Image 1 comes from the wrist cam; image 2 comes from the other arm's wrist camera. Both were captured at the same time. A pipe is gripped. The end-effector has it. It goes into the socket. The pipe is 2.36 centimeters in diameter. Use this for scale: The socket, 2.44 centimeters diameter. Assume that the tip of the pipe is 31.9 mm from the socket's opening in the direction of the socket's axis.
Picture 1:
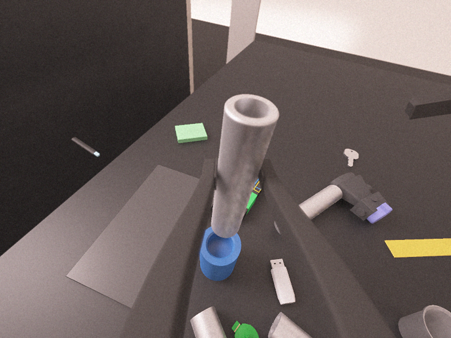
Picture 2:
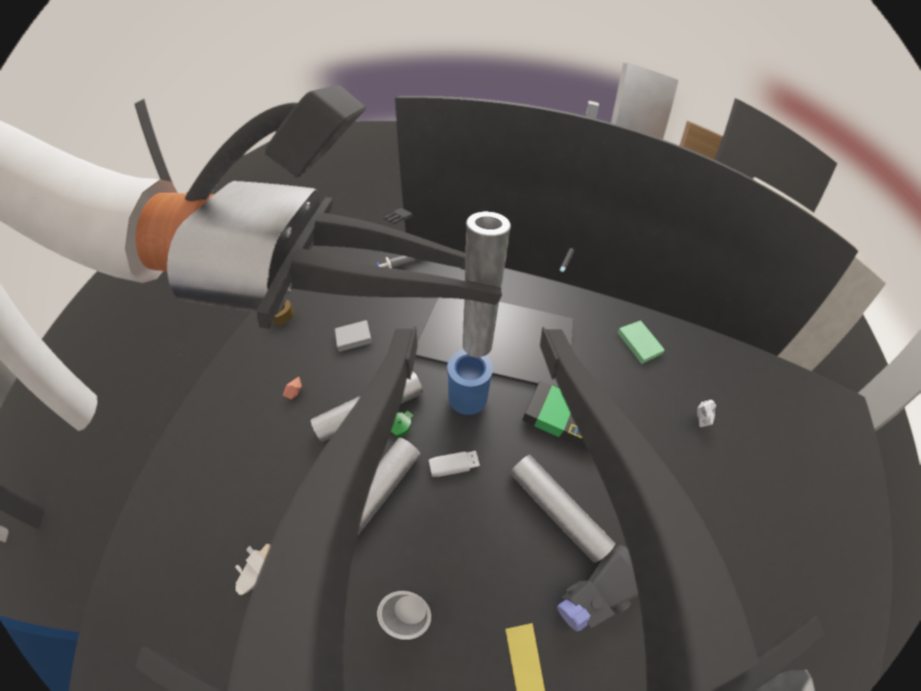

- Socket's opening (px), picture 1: (220, 243)
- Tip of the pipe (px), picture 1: (225, 224)
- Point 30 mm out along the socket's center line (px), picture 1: (223, 229)
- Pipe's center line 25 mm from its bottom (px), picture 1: (229, 208)
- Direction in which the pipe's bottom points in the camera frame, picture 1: [-0.11, 0.66, 0.74]
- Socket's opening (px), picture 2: (470, 366)
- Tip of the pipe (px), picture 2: (477, 344)
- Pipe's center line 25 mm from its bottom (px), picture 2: (479, 323)
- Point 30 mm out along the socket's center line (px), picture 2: (471, 344)
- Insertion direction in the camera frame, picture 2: [-0.02, 0.62, 0.78]
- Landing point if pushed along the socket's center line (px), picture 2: (475, 368)
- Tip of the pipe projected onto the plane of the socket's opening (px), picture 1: (222, 239)
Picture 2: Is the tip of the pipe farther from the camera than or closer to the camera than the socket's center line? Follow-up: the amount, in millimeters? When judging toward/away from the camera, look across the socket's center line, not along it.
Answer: 1 mm closer
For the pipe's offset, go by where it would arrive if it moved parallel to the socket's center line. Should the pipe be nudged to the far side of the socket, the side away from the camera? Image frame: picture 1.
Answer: No
